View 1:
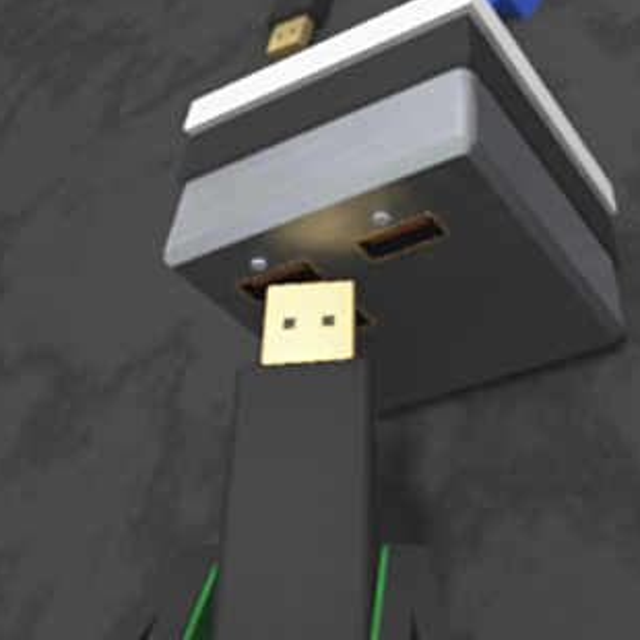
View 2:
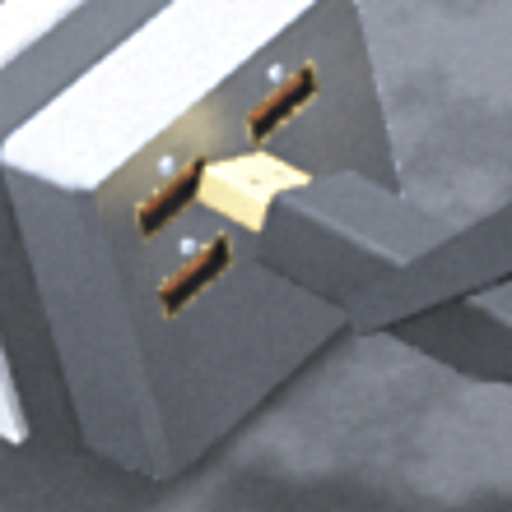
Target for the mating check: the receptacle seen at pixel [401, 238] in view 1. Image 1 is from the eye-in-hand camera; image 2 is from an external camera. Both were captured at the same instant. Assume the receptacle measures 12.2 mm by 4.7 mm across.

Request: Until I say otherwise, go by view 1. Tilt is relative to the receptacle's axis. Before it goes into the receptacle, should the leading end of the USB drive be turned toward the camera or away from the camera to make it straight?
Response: away
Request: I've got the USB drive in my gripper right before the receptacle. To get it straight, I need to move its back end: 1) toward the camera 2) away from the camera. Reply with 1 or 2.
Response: 1
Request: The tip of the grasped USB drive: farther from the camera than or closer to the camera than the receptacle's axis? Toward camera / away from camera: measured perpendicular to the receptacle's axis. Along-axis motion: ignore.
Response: farther
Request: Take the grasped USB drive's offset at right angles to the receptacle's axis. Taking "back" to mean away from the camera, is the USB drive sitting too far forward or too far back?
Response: too far back
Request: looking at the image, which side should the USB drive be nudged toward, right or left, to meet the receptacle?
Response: right
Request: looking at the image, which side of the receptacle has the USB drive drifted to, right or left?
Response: left
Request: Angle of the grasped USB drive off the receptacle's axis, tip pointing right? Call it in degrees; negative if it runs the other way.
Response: -5
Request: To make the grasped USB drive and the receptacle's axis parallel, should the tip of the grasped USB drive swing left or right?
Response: right
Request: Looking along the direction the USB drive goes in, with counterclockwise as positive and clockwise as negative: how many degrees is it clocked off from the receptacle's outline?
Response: -30°
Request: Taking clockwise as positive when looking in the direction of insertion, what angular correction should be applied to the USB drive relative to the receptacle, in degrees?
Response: -30°
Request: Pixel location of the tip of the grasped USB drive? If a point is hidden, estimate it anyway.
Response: (312, 290)
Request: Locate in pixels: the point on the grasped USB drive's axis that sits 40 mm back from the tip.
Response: (296, 634)
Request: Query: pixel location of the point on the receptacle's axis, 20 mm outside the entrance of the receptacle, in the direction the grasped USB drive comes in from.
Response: (393, 372)
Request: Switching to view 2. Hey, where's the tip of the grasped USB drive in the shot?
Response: (229, 175)
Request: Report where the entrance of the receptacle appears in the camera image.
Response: (282, 104)
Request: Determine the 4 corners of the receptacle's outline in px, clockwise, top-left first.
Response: (248, 117), (310, 64), (316, 91), (255, 144)
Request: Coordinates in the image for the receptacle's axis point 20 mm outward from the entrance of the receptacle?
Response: (397, 149)
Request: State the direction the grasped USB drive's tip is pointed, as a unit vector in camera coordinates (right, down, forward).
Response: [-0.82, -0.38, 0.43]
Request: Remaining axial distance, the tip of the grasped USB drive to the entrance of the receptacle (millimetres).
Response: 3.7 mm
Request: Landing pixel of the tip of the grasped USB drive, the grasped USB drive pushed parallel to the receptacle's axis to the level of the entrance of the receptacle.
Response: (208, 167)
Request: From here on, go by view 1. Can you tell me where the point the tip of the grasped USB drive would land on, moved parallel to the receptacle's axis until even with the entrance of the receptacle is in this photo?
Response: (315, 268)
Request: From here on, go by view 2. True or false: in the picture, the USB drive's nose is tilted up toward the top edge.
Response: True
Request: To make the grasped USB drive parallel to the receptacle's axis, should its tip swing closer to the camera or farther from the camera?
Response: farther
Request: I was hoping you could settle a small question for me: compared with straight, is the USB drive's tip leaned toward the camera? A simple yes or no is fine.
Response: Yes
